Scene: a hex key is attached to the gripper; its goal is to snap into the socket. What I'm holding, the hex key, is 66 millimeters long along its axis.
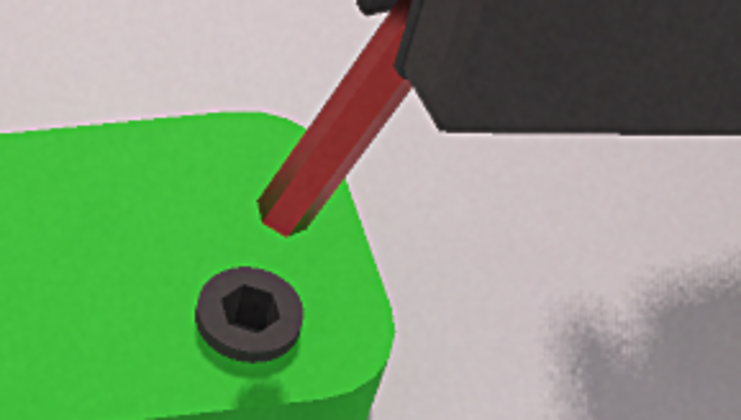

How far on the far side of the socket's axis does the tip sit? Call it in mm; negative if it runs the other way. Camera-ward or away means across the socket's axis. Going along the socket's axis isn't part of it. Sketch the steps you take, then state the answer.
Tip at [279, 217], socket at [250, 308]
Gap along the axis ≈ 11.2 mm
Pushed straight in, it lands at [264, 281]
Its miss has a component of 29.6 px to the far side
Scale that way ≈ 7.21 px/mm
Offset = 29.6 / 7.21 = 4.1 mm
Answer: 4.1
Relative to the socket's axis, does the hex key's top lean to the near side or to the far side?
far side
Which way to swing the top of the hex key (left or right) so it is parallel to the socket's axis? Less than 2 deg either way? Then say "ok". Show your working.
Tip at [279, 217]
20 mm back along its center line: [370, 92]
If it were straight, that would be at [312, 86]
The difference has a component of 58.5 px right
At about 10.55 px/mm, that's 58.5 / 10.55 = 5.5 mm
Its top leans asin(5.5 / 20) = 16° that way, so its tip points left
Answer: left
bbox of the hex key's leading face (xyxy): [255, 196, 304, 238]
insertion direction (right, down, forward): [-0.01, 0.60, 0.80]
